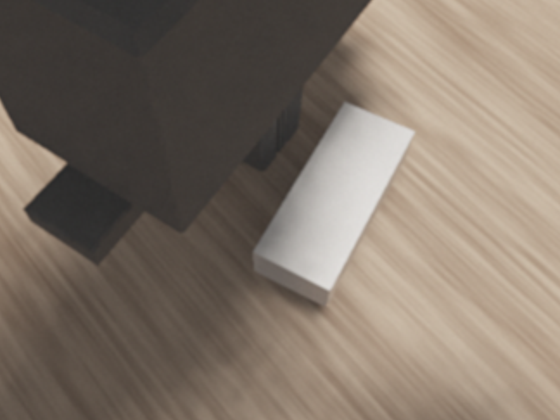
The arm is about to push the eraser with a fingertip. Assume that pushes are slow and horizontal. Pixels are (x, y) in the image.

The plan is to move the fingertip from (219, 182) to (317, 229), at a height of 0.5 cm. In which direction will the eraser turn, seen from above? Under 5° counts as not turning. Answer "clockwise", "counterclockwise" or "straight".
counterclockwise
